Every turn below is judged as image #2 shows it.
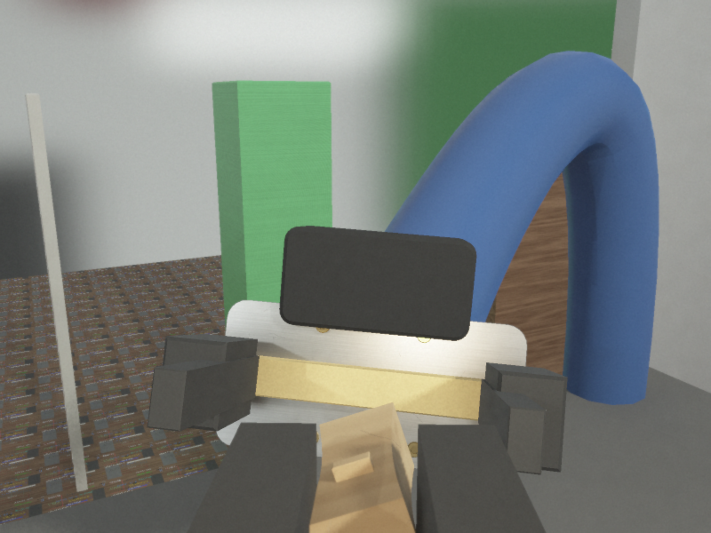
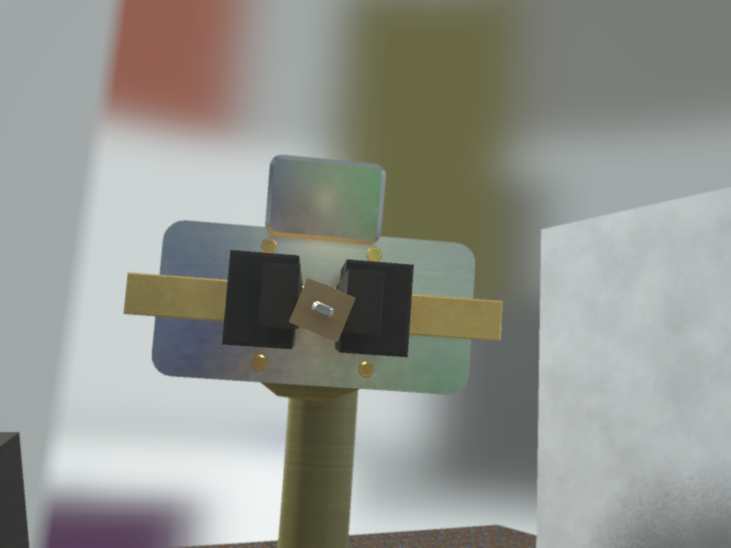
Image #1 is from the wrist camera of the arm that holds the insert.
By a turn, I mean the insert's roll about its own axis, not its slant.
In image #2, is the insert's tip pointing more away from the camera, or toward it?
Toward
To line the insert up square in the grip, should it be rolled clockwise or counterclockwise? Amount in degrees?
Counterclockwise, 18°
